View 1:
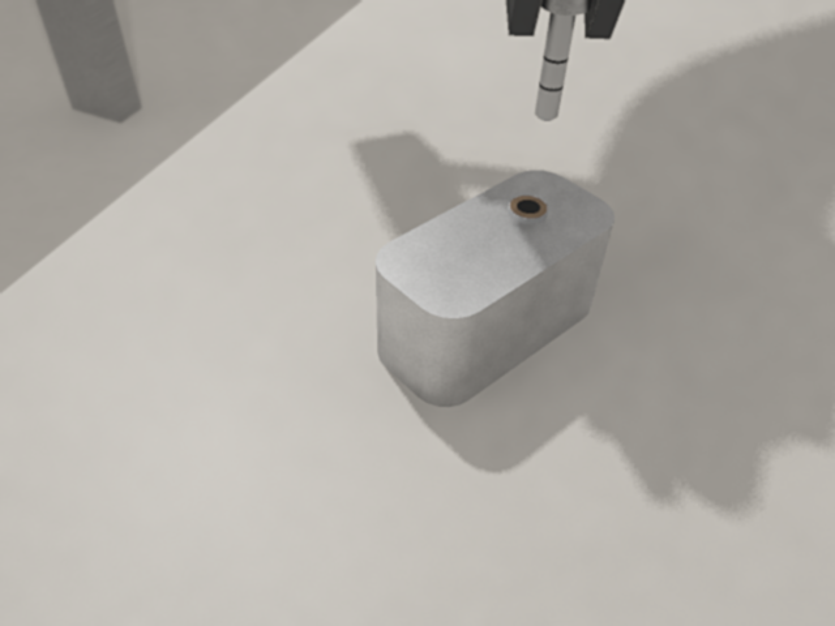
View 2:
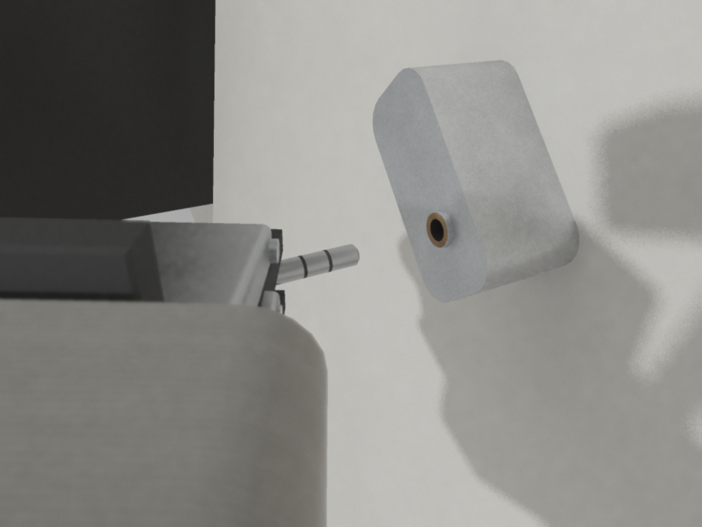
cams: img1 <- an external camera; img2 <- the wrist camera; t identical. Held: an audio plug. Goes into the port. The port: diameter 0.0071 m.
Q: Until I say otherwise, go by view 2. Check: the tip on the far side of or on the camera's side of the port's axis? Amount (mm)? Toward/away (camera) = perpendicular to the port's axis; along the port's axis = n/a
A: 0 mm

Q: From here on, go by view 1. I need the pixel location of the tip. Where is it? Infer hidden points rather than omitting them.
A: x=545, y=116

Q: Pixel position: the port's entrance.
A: x=528, y=206

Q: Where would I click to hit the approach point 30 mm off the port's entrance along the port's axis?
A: x=543, y=115

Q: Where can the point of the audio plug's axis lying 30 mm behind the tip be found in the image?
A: x=564, y=4

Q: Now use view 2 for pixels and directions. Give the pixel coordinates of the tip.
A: x=355, y=253

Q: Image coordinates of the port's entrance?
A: x=436, y=230

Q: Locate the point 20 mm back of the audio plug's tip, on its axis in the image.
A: x=291, y=269

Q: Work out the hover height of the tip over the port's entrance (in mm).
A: 29 mm

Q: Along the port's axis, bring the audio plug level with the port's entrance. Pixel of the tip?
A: x=438, y=234

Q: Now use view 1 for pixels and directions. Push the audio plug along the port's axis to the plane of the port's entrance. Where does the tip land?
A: x=531, y=204
